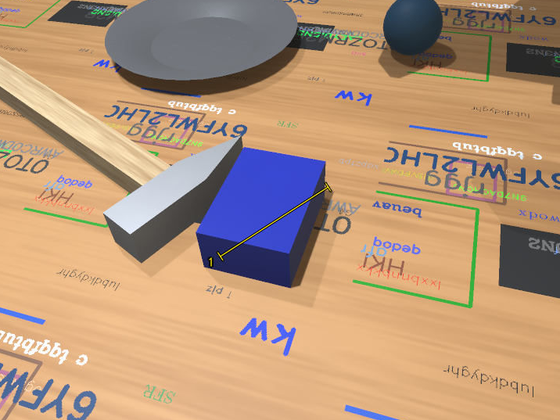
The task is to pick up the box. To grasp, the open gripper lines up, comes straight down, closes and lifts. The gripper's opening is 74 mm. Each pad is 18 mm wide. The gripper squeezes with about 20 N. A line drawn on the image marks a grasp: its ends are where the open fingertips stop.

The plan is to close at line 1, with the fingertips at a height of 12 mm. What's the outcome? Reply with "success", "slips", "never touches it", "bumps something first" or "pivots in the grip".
bumps something first
